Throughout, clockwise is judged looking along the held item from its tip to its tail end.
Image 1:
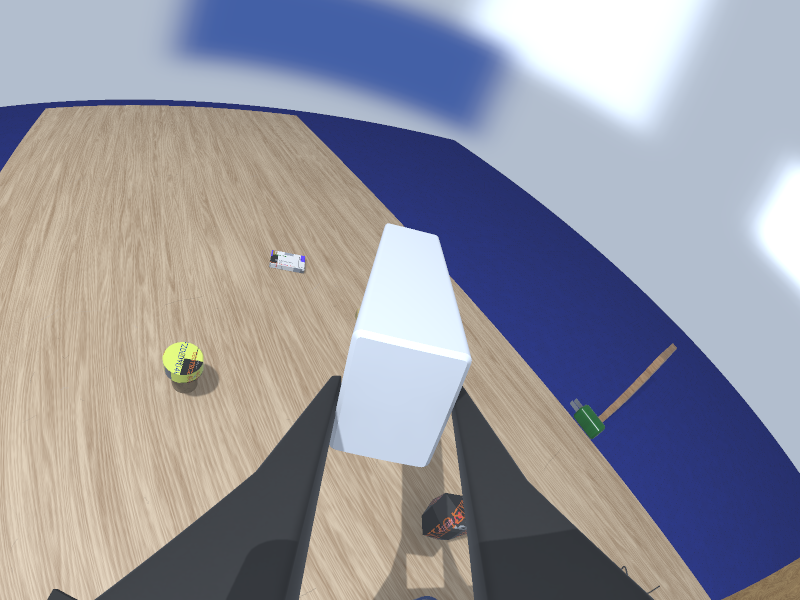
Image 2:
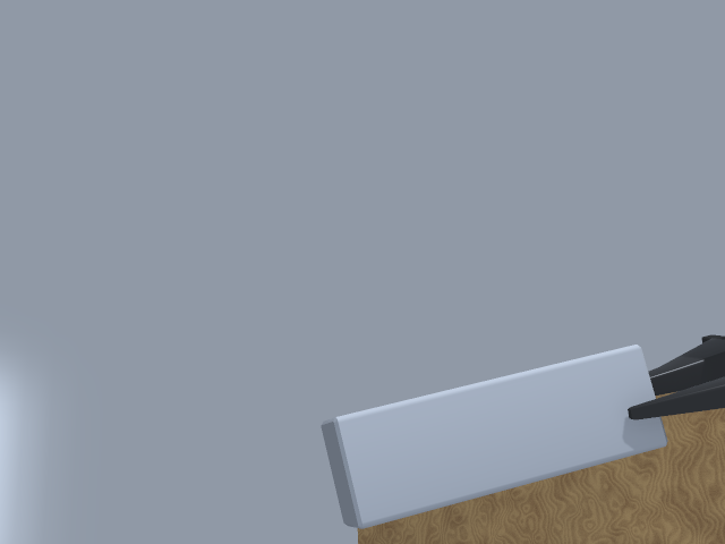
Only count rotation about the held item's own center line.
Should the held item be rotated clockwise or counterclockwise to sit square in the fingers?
clockwise

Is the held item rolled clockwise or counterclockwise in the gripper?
counterclockwise
